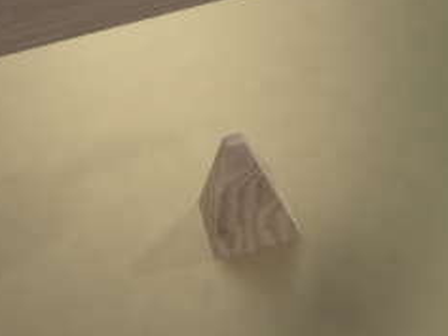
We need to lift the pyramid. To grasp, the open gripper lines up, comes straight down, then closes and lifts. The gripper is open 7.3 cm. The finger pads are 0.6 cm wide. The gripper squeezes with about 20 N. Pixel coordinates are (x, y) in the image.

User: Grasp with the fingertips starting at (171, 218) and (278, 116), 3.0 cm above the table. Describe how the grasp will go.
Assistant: It slips out as the fingers close.
